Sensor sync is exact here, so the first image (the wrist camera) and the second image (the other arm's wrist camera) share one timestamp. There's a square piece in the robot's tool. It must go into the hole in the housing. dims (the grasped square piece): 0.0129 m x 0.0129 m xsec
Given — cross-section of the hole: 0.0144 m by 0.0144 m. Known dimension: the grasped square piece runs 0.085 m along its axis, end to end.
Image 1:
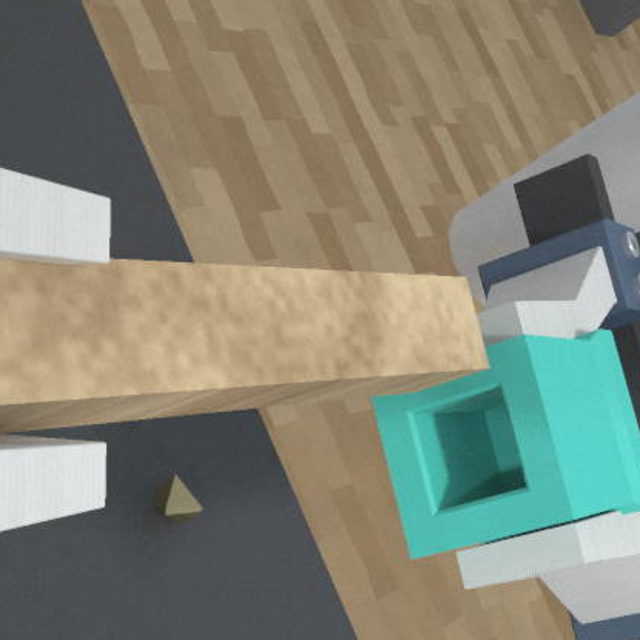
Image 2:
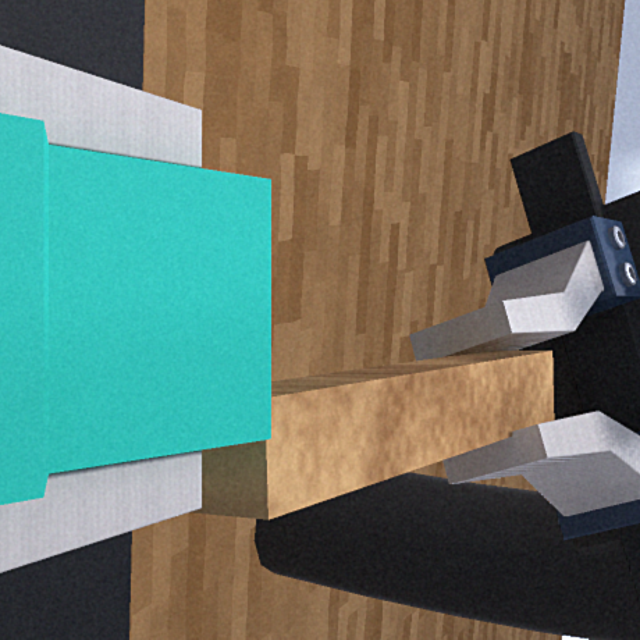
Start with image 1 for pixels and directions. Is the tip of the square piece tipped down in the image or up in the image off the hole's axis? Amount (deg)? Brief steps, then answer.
Tip at [440, 335]
50 mm back along its center line: [168, 343]
If it were straight, that would be at [205, 316]
The difference has a component of 25.0 px down in the image
At about 9.91 px/mm, that's 25.0 / 9.91 = 2.5 mm
Its tail end leans asin(2.5 / 50) = 3° that way, so its tip points up in the image
Answer: Up, 3°

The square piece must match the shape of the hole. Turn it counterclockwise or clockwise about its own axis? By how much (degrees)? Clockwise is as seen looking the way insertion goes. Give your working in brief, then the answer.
Across its tip, its midline runs from [429, 291] to [451, 380]
Matched to the hole, that would run from [428, 291] to [452, 380]
So it's rolled about 1° clockwise
Answer: Counterclockwise, 1°

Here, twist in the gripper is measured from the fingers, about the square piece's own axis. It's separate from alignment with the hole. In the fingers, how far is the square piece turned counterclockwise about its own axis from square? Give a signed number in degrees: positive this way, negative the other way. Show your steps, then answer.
Across its tip, its midline runs from [429, 291] to [451, 380]
Square in the fingers, that would run from [440, 289] to [440, 382]
So it's rolled about 17° counterclockwise
Answer: 17

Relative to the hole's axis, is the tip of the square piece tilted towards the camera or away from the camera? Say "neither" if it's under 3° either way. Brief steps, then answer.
If it were straight, the square piece would be seen about 28° from end-on
It's seen about 34° from end-on
Its tail end leans 34 - 28 = 6° away from the camera, so its tip points towards the camera
Answer: Towards

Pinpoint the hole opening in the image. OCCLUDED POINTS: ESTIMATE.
[466, 449]

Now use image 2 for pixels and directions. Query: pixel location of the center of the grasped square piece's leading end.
[218, 456]

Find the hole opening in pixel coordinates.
[181, 309]

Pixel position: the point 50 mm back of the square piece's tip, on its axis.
[432, 406]

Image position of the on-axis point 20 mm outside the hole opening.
[305, 309]

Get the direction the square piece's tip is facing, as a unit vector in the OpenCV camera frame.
[-0.44, 0.02, -0.90]

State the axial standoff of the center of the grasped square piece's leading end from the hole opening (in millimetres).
3.3 mm

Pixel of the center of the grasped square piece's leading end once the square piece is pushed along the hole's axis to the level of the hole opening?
[195, 460]

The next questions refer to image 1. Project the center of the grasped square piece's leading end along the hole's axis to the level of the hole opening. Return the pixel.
[451, 336]
